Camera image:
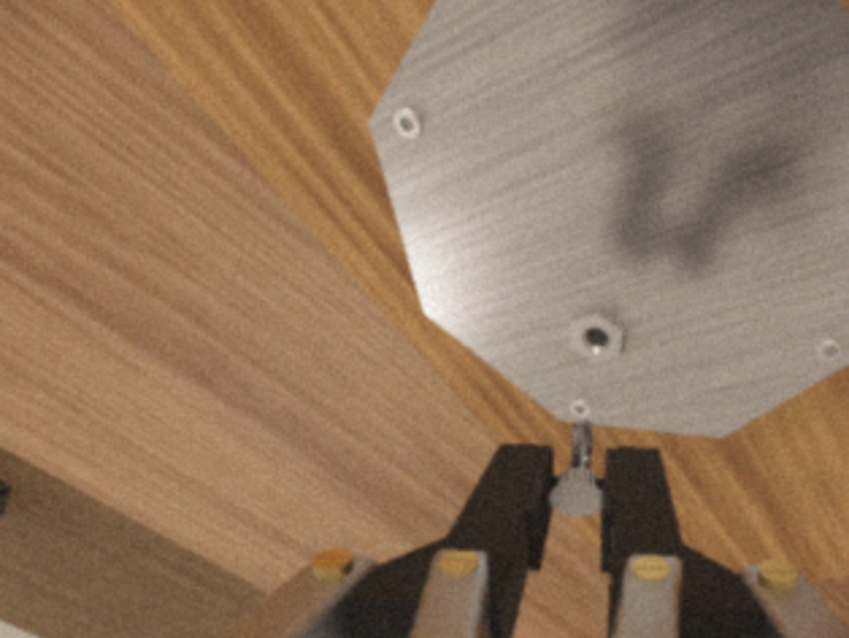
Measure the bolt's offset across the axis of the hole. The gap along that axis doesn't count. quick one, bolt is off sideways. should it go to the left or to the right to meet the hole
to the left

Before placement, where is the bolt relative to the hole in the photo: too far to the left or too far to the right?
It's too far to the right.

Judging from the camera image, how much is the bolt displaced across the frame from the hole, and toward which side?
3.9 mm toward the right

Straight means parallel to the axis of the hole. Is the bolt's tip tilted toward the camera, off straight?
No.

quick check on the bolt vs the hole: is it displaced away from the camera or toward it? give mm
toward the camera, 1.5 mm

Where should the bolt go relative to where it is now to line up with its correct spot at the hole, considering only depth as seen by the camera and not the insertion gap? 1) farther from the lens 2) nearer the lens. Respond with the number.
1

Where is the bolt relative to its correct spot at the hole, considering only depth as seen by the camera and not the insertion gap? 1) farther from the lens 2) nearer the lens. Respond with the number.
2

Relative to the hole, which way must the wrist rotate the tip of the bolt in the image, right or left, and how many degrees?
Right, 9.8 degrees

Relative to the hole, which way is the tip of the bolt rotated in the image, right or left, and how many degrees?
Left, 9.8 degrees
